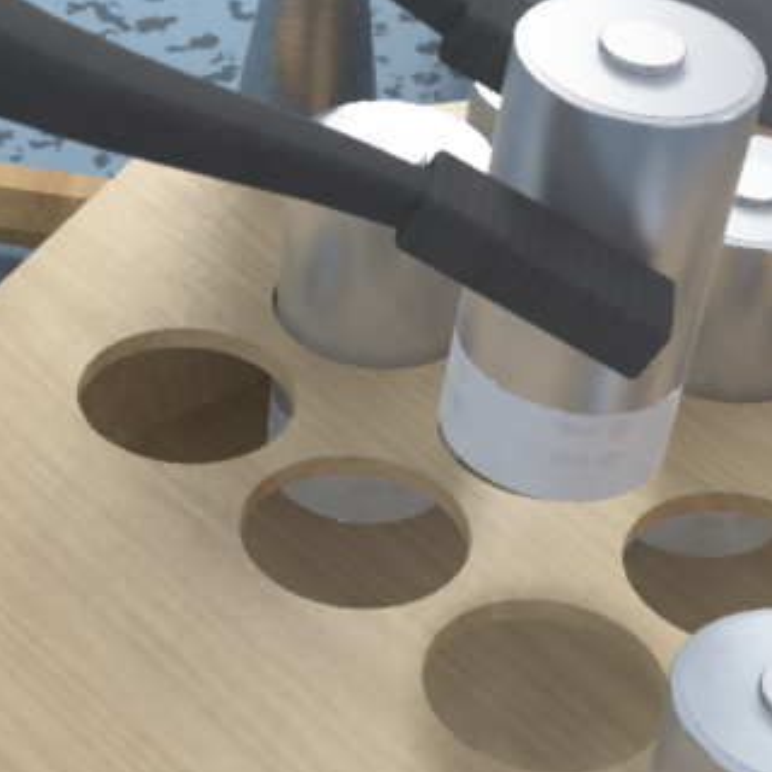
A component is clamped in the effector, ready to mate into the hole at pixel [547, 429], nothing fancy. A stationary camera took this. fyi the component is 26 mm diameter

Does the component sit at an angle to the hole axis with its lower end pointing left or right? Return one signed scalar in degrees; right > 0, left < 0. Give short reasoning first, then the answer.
Lower end at (551, 429)
50 mm back along its center line: (640, 53)
If it were straight, that would be at (611, 48)
The difference has a component of 29.4 px right
At about 9.93 px/mm, that's 29.4 / 9.93 = 3.0 mm
Its top leans asin(3.0 / 50) = 3° that way, so its lower end points left
=> -3
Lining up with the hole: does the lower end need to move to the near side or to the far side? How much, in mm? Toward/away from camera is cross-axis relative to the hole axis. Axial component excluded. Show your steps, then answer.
Lower end at (551, 429), hole at (547, 429)
Gap along the axis ≈ 15.1 mm
Pushed straight in, it lands at (536, 528)
Its miss has a component of 99.9 px to the near side
Scale that way ≈ 5.28 px/mm
Offset = 99.9 / 5.28 = 18.9 mm
=> far side, 18.9 mm
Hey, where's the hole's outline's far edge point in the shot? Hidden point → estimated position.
(558, 363)
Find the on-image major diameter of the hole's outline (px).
223 px
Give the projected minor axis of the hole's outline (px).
137 px
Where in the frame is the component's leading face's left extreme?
(439, 406)
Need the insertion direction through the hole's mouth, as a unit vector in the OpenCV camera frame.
[-0.03, 0.78, 0.63]
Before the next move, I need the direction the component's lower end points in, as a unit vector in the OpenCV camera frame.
[-0.09, 0.77, 0.63]
